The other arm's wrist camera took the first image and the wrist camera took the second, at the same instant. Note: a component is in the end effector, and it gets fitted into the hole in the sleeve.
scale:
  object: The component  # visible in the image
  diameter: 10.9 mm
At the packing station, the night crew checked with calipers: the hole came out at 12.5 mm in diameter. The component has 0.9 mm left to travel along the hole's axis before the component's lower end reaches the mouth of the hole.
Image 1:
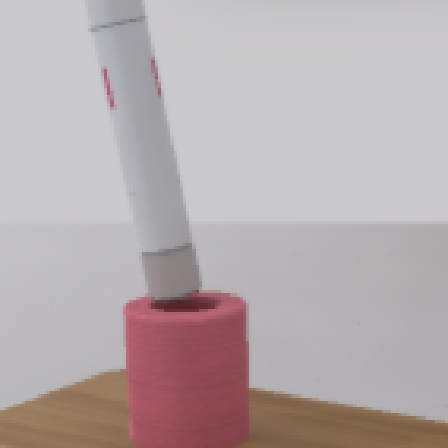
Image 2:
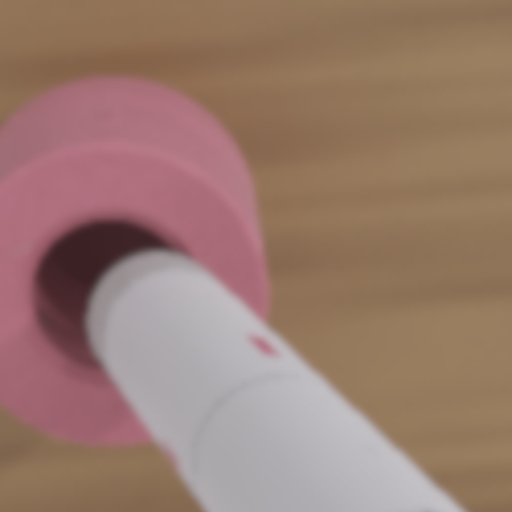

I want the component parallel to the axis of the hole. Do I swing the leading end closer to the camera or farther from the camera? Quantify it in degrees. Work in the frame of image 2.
6.0° closer

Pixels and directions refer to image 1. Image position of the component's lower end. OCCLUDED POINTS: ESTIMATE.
(176,296)

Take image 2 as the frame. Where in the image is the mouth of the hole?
(110,298)

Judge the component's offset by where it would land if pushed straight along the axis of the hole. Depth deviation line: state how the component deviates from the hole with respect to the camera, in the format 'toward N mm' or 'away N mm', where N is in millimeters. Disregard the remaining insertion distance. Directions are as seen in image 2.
away 1.3 mm

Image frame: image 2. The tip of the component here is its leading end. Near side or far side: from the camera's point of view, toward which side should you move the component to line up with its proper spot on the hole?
Near side

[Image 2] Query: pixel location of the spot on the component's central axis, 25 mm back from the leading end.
(207,377)

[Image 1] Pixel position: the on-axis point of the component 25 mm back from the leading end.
(150,172)

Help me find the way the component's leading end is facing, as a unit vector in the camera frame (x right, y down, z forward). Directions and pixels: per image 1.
[0.20, 0.93, 0.31]

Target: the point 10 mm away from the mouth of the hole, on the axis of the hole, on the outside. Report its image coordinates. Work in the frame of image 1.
(183,254)

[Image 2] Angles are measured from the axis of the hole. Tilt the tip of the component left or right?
Right

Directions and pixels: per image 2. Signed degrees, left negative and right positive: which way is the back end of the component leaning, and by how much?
+7.9°

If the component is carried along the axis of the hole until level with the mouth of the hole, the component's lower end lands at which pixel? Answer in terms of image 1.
(177,300)

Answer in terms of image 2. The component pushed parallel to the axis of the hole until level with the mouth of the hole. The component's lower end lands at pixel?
(155,315)

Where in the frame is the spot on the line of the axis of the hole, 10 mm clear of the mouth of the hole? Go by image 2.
(109,333)

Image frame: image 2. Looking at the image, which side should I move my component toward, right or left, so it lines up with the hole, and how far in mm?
Left, 3.6 mm

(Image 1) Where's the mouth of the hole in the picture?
(185,304)

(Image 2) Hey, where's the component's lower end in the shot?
(155,318)

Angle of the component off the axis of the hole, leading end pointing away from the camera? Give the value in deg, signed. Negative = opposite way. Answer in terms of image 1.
-1.1

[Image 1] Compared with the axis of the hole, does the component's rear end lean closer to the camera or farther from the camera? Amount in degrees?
1.1° farther

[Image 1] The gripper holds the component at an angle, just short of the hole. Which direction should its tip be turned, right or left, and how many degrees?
Left, 9.9 degrees

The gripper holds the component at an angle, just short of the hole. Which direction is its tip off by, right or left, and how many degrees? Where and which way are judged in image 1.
Right, 9.9 degrees

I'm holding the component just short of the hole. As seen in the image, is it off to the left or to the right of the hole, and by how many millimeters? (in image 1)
To the left, 1.7 mm
